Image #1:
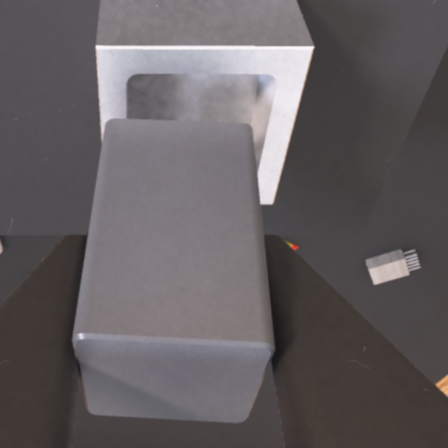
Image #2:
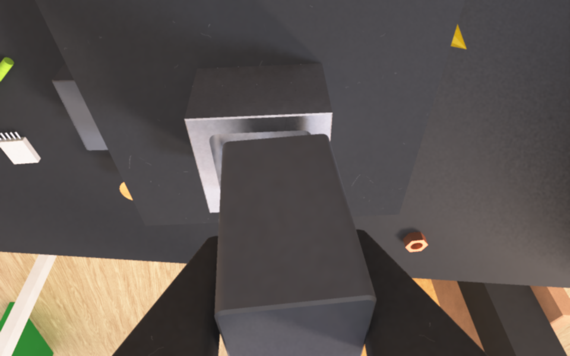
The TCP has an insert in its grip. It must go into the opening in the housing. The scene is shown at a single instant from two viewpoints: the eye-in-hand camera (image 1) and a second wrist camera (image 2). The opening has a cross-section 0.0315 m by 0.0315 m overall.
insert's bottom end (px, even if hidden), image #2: (277, 175)

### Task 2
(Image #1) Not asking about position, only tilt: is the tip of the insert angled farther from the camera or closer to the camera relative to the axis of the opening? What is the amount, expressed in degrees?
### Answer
2° closer

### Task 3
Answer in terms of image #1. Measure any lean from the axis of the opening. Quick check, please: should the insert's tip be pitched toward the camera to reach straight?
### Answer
No
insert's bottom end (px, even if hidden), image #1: (175, 173)
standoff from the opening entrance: 7.6 mm
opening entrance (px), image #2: (263, 169)
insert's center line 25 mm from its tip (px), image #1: (172, 262)
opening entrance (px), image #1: (196, 136)
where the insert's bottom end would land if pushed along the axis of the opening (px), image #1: (174, 152)
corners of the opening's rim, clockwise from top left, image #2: (207, 134), (312, 130), (309, 198), (222, 202)
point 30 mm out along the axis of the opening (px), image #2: (263, 245)
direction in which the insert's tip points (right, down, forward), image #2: [-0.09, -0.68, 0.73]

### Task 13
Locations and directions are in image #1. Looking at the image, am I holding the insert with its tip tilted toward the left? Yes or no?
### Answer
No

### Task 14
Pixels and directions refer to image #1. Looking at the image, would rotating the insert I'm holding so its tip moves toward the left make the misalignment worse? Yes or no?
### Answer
No
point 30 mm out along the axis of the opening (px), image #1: (206, 233)
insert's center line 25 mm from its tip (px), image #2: (285, 240)

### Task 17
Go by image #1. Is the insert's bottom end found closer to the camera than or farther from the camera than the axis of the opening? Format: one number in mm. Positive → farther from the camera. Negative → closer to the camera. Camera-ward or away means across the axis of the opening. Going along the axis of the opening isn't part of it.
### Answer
3.8

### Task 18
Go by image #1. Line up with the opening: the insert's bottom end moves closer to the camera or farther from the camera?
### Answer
closer
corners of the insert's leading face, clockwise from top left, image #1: (107, 118), (251, 123), (232, 220), (113, 215)
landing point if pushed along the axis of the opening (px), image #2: (277, 159)
